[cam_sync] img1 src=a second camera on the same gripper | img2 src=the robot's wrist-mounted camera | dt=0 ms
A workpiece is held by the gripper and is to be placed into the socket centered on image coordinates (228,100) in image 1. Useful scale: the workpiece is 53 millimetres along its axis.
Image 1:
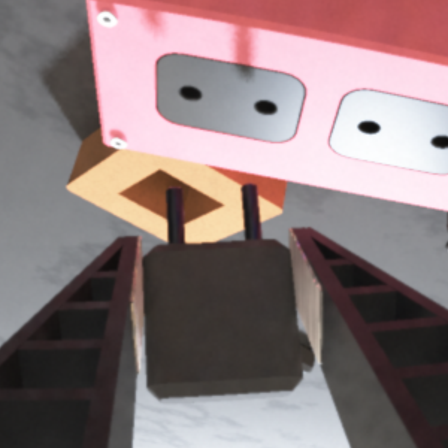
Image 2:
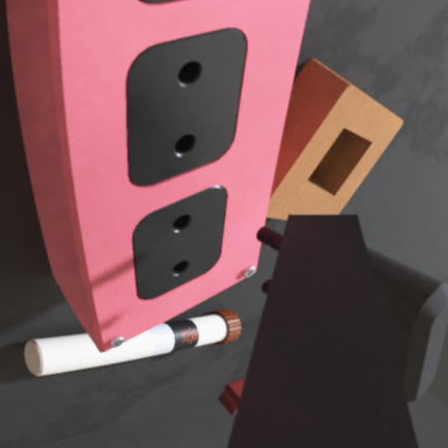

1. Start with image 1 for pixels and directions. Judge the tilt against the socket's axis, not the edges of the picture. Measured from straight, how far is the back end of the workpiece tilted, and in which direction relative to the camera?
4.7°, away from the camera
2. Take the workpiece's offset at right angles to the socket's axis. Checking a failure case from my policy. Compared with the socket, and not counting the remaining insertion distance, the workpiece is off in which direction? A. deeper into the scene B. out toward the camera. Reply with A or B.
A
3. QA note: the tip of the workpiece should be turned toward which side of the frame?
Right
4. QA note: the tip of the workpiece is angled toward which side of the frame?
Left
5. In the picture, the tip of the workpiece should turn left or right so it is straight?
right
